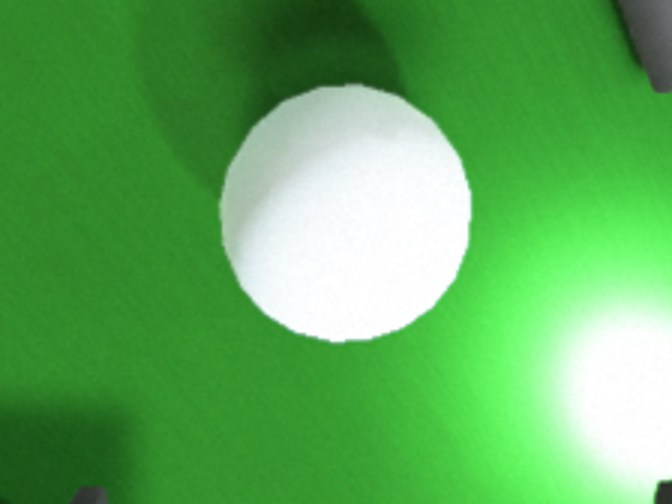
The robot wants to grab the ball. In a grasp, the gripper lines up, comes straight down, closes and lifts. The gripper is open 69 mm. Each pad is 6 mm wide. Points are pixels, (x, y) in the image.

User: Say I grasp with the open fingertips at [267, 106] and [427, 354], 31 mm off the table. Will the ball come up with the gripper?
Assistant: Yes.
